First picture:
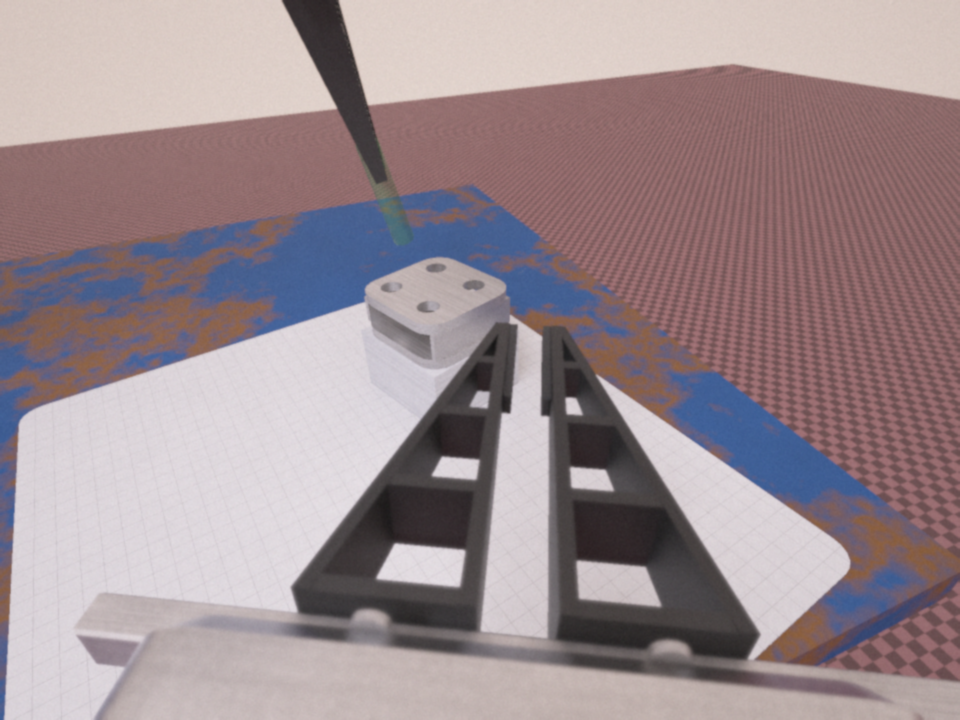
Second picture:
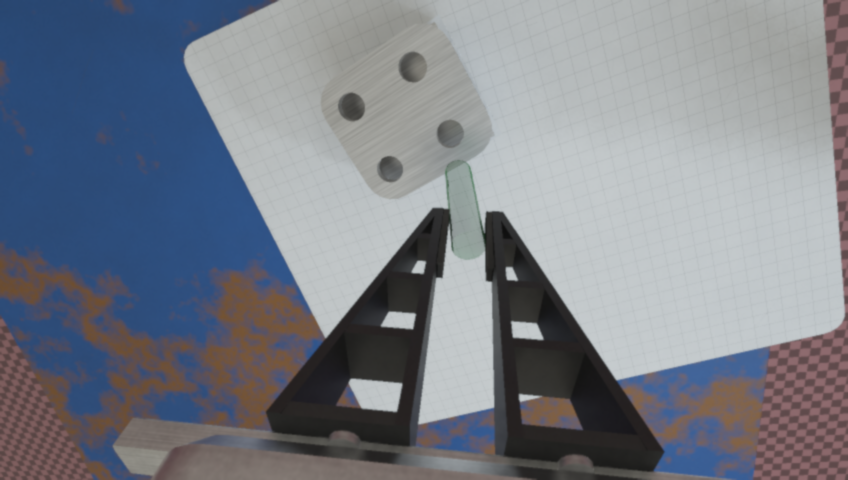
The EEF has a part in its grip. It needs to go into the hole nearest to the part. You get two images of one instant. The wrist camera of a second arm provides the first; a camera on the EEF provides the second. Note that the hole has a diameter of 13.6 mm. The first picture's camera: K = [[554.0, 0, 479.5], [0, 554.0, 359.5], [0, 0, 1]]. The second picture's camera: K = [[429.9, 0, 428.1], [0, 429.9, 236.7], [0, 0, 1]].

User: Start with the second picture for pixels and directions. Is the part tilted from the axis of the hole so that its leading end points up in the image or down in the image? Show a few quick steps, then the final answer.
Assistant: Leading end at [458, 171]
50 mm back along its center line: [468, 242]
If it were straight, that would be at [452, 207]
The difference has a component of 36.4 px down in the image
At about 3.17 px/mm, that's 36.4 / 3.17 = 11.5 mm
Its back end leans asin(11.5 / 50) = 13° that way, so its leading end points up in the image
Answer: up
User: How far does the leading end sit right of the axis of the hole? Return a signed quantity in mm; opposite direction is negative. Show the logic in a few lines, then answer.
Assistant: Leading end at [458, 171], hole at [450, 133]
Gap along the axis ≈ 43.4 mm
Pushed straight in, it lands at [460, 152]
Its miss has a component of 11.0 px right
Scale that way ≈ 2.04 px/mm
Offset = 11.0 / 2.04 = 5.4 mm
Answer: 5.4
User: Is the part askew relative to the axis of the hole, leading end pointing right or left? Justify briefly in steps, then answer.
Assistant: Leading end at [458, 171]
50 mm back along its center line: [468, 242]
If it were straight, that would be at [452, 207]
The difference has a component of 16.2 px right
At about 3.36 px/mm, that's 16.2 / 3.36 = 4.8 mm
Its back end leans asin(4.8 / 50) = 6° that way, so its leading end points left
Answer: left
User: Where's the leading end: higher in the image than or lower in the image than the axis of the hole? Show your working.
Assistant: Leading end at [458, 171], hole at [450, 133]
Gap along the axis ≈ 43.4 mm
Pushed straight in, it lands at [460, 152]
Its miss has a component of 18.8 px down in the image
Scale that way ≈ 2.06 px/mm
Offset = 18.8 / 2.06 = 9.1 mm
Answer: lower
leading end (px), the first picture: [404, 240]
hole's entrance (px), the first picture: [428, 306]
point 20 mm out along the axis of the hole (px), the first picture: [425, 274]
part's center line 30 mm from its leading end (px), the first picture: [383, 186]
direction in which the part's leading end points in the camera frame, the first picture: [0.24, 0.70, 0.67]
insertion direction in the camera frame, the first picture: [0.04, 0.82, 0.58]
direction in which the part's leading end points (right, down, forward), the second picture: [-0.01, -0.56, 0.83]
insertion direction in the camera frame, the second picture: [0.09, -0.35, 0.93]
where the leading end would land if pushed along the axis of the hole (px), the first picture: [413, 313]
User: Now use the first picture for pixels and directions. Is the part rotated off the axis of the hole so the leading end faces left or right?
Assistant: right
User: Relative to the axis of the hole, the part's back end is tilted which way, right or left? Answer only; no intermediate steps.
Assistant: left
